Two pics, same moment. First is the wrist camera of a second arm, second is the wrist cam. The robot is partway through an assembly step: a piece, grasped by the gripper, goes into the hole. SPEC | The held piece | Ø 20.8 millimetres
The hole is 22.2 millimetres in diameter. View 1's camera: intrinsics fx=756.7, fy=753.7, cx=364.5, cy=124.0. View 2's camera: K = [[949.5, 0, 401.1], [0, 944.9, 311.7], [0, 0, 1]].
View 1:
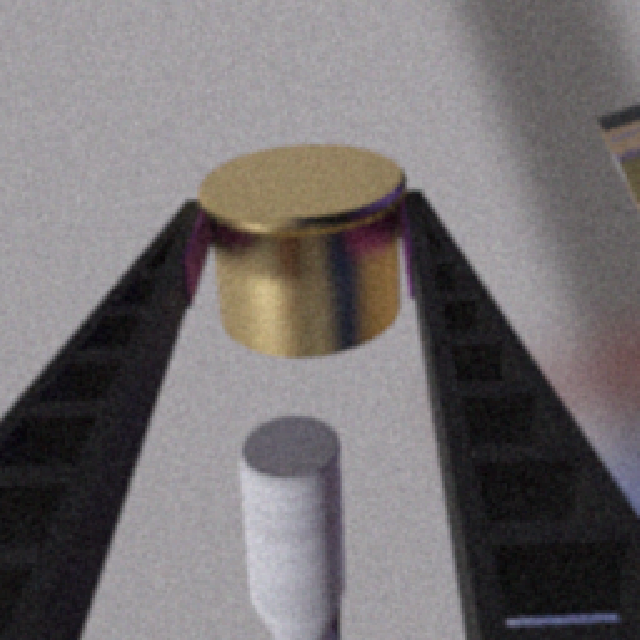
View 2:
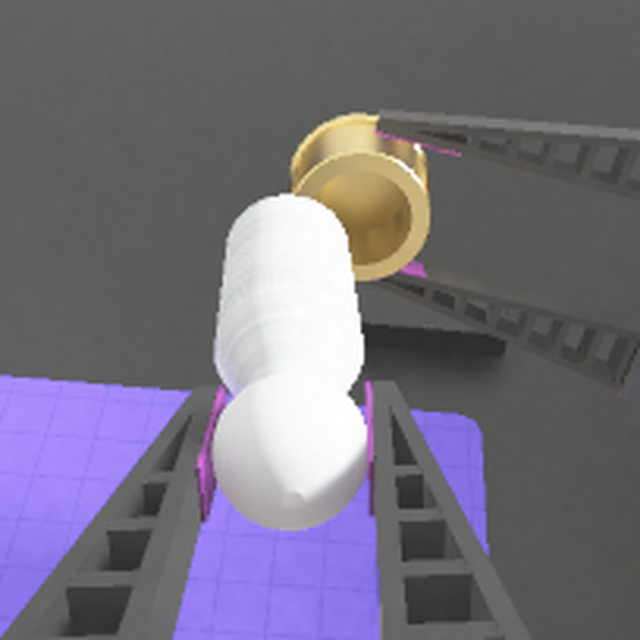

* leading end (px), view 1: x=290, y=444
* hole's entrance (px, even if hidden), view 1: x=311, y=306
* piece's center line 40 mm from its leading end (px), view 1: x=300, y=602
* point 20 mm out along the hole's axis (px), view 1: x=318, y=404
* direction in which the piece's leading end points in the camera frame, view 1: [-0.03, -0.97, -0.24]
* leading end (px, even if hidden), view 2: x=287, y=250
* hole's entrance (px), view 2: x=361, y=219
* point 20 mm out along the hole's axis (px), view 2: x=362, y=256
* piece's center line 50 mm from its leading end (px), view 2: x=290, y=411
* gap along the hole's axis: 42 mm
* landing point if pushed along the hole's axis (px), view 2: x=298, y=171
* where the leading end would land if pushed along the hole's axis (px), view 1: x=276, y=265

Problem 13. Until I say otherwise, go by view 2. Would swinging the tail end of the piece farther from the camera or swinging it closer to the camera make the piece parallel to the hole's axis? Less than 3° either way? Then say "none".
none

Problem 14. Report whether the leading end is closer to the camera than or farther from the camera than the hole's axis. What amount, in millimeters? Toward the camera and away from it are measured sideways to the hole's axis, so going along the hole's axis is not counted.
closer, 10 mm

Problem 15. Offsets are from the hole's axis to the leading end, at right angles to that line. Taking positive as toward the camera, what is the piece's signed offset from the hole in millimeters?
+10 mm

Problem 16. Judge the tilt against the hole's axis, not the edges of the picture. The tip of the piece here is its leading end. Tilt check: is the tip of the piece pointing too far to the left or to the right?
left

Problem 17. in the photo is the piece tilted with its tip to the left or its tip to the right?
left

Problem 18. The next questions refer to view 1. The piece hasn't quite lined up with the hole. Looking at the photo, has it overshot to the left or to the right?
It has overshot to the left.

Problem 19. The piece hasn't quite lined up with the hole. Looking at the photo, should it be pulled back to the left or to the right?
It should be pulled back to the right.
